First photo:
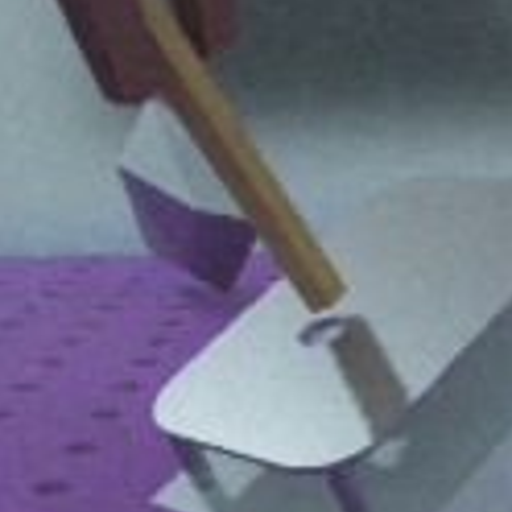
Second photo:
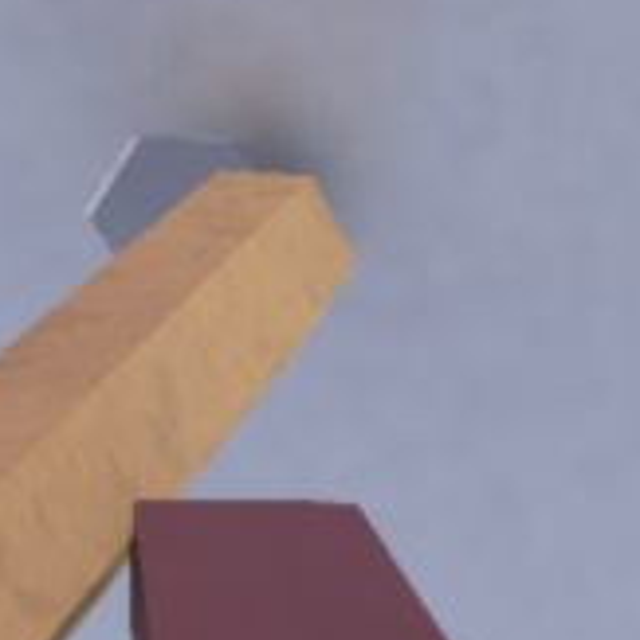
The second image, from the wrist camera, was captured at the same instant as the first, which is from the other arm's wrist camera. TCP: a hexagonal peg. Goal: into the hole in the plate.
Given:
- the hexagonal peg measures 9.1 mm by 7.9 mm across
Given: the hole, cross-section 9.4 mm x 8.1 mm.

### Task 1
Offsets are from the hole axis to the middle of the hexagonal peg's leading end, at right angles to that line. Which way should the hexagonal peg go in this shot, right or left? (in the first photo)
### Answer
It should go left.
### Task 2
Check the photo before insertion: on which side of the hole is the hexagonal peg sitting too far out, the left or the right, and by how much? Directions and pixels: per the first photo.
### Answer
The right, 3.1 mm
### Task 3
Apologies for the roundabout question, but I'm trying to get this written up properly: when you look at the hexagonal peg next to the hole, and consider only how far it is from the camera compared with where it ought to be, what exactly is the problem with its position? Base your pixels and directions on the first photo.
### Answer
It's too far from the camera
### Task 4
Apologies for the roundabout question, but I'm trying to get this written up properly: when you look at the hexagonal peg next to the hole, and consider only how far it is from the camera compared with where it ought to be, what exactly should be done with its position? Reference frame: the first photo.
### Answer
Move it closer to the camera
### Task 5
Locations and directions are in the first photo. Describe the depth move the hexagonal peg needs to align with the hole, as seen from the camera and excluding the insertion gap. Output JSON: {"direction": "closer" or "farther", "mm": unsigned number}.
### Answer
{"direction": "closer", "mm": 2.5}
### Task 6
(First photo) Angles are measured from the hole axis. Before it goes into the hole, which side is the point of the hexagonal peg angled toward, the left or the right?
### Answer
It's angled toward the right.
